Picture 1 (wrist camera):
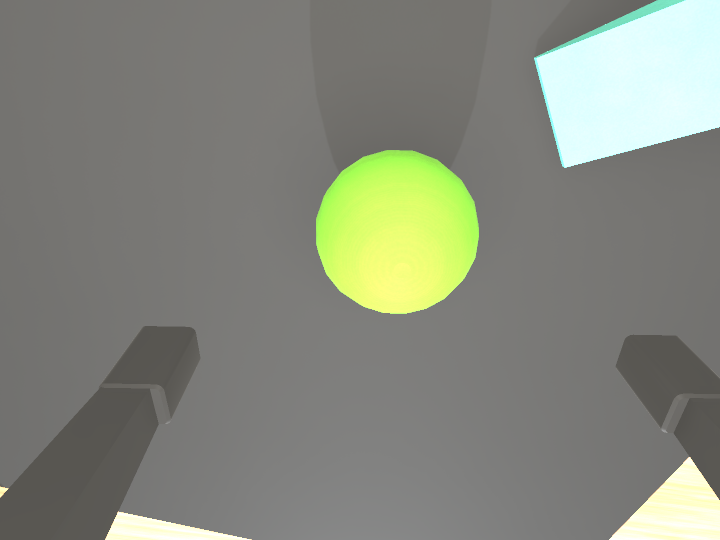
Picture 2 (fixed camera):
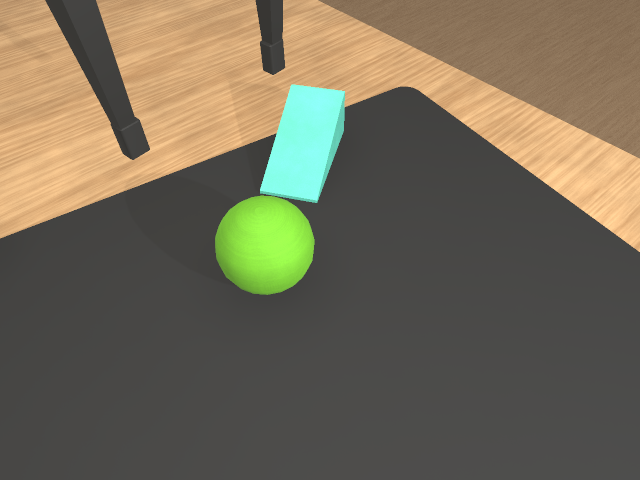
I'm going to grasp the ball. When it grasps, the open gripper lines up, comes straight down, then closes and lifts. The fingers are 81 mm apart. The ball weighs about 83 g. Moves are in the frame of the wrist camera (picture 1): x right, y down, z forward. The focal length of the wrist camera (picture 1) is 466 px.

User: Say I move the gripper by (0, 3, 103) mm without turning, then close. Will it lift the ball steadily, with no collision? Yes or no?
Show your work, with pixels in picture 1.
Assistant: Open fingertips: (285, 311) and (481, 315)
Their height above the table: 42 mm
Way in: clear.
The fingers overlap it by 3 mm from their tips.
They only catch its edge, so the first finger pushes it aside.
Answer: No

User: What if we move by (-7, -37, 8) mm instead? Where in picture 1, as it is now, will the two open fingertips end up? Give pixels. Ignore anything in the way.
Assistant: (180, 160) and (566, 167)

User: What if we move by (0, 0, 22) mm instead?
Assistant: (230, 329) and (568, 335)

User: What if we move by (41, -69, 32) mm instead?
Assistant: (398, 61) and (706, 67)

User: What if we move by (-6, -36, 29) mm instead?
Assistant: (217, 184) and (533, 190)

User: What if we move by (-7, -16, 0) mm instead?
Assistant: (160, 260) and (580, 267)
